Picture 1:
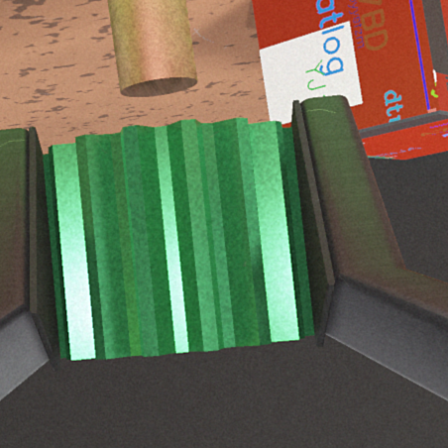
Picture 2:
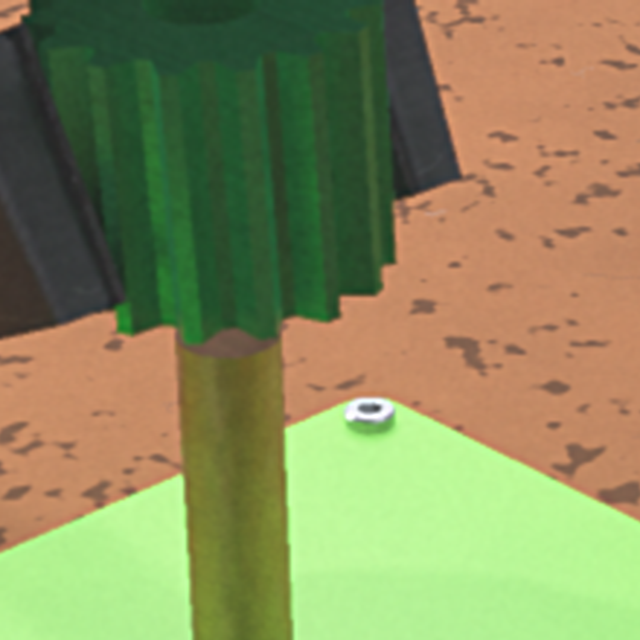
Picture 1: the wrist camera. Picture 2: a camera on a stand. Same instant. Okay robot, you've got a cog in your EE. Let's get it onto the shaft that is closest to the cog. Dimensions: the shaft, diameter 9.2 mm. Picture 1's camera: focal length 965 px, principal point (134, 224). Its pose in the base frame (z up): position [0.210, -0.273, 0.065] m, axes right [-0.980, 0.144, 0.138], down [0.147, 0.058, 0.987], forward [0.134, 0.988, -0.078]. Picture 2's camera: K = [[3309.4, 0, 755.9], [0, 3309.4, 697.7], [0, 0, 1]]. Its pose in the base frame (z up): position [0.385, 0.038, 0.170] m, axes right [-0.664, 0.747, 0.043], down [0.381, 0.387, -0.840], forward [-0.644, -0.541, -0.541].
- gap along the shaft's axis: 6.7 mm
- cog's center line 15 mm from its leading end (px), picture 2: (210, 99)
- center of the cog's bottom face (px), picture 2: (225, 263)
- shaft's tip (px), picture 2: (228, 333)
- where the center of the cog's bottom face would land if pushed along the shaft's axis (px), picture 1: (159, 87)
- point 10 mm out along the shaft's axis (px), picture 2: (222, 226)
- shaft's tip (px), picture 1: (159, 87)
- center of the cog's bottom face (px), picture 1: (167, 143)
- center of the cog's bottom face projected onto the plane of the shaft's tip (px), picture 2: (228, 334)

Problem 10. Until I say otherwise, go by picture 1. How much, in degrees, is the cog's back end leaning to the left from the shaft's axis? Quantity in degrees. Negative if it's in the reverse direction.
2

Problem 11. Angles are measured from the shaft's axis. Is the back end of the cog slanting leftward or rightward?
It slants leftward.
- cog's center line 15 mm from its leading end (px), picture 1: (179, 271)

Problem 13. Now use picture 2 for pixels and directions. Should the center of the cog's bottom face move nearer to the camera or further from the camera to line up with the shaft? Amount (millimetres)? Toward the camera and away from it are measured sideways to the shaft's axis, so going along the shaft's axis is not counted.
further, 0.1 mm
